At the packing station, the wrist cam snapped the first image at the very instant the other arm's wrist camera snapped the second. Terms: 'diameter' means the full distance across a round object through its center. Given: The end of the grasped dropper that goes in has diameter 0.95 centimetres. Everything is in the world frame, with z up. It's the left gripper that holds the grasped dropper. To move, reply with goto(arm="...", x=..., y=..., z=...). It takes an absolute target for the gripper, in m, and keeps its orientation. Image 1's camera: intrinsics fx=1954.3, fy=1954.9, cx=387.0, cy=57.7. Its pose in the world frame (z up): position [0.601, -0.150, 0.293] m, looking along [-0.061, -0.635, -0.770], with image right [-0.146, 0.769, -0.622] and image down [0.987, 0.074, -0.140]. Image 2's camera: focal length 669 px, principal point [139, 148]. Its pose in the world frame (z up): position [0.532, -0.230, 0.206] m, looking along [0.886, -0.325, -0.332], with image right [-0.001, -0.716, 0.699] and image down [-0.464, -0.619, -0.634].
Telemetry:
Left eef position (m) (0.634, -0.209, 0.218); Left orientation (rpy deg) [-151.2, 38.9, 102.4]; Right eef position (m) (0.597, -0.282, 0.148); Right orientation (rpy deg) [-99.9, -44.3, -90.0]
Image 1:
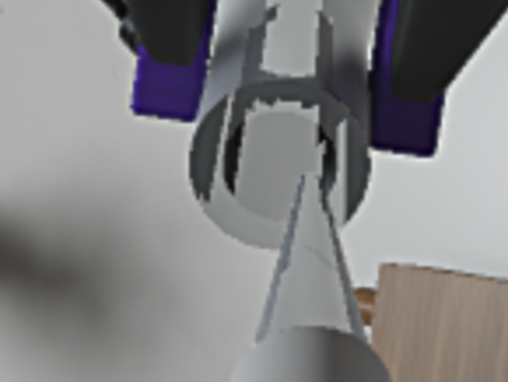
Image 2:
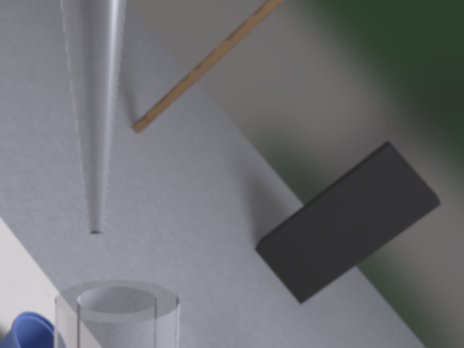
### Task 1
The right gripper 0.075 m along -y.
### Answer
goto(arm="right", x=0.597, y=-0.357, z=0.148)
